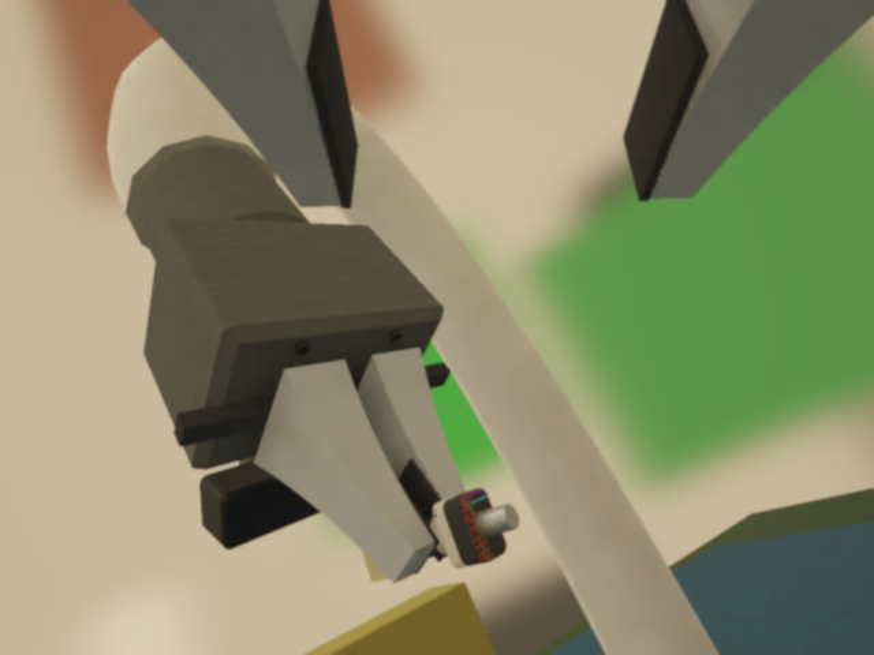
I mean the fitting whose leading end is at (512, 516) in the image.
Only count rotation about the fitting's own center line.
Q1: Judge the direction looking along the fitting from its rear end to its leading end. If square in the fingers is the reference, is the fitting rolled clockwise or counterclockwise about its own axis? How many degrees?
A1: 0 degrees
